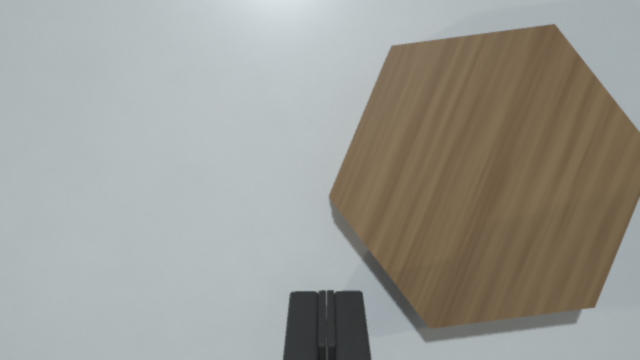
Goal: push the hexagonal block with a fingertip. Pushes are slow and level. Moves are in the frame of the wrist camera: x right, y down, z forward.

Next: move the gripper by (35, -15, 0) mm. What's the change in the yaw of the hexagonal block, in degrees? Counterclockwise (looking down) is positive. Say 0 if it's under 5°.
17

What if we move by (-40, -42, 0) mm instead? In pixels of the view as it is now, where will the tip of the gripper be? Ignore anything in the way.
(187, 173)

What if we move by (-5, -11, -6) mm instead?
(310, 286)
